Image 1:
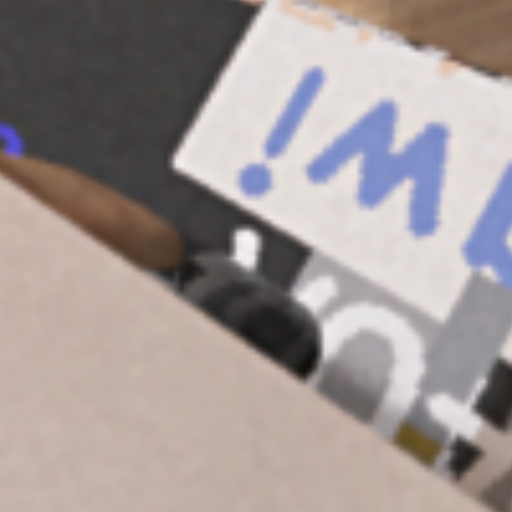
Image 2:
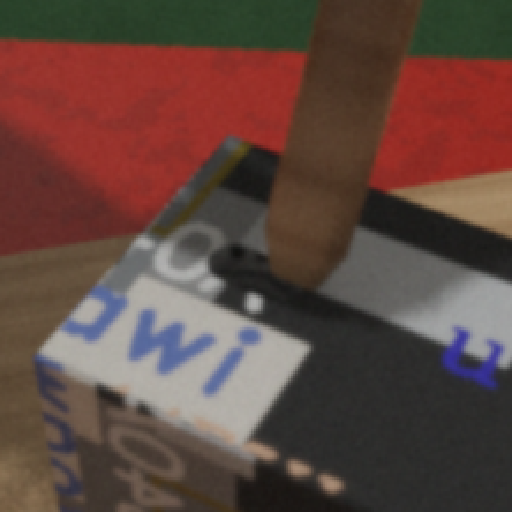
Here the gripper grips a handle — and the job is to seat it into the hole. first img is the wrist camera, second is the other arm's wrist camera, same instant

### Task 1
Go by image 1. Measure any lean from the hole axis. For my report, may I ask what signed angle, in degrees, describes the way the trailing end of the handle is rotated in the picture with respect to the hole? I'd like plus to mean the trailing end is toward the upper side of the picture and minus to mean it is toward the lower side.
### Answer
-21.1°

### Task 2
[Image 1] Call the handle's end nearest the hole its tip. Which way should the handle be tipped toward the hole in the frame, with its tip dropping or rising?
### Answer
dropping

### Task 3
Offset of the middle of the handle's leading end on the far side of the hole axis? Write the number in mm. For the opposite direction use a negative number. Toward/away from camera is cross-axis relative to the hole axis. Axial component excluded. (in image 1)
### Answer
5.1
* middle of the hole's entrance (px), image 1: [242, 318]
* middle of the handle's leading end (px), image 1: [151, 234]
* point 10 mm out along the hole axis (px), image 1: [113, 222]
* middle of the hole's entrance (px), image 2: [254, 272]
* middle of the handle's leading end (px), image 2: [295, 277]
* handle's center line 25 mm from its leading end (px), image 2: [363, 26]
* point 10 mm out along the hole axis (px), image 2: [256, 197]
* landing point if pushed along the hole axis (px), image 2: [294, 297]
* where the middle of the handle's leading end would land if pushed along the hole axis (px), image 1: [185, 259]
